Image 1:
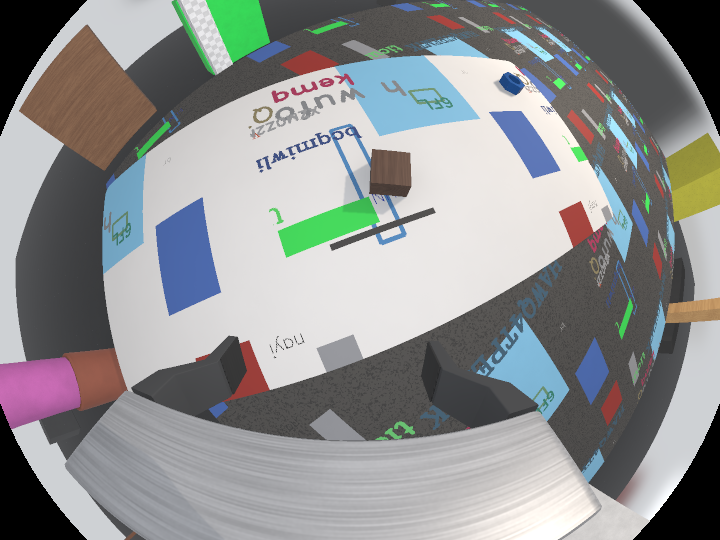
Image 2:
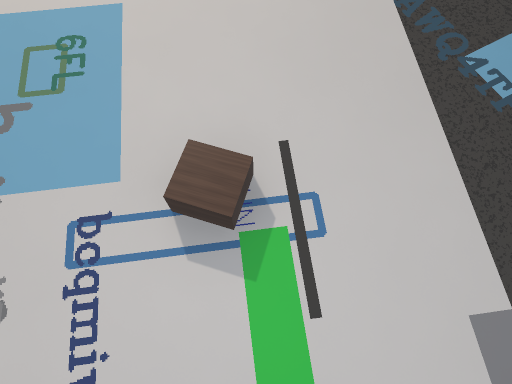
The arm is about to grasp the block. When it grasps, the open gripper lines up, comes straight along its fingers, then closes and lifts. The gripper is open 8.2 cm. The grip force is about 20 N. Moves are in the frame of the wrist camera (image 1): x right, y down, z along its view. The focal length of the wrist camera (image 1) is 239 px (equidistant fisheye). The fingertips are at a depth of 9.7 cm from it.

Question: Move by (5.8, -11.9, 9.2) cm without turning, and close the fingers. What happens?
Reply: It's held firmly, and lifts cleanly.

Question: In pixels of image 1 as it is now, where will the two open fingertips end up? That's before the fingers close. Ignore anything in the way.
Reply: (365, 173) and (457, 180)

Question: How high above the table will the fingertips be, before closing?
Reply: 0.6 cm

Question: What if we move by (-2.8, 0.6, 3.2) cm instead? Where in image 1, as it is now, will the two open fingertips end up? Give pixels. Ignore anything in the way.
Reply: (227, 342) and (360, 350)

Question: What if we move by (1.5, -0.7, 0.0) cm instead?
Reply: (269, 341) and (455, 341)
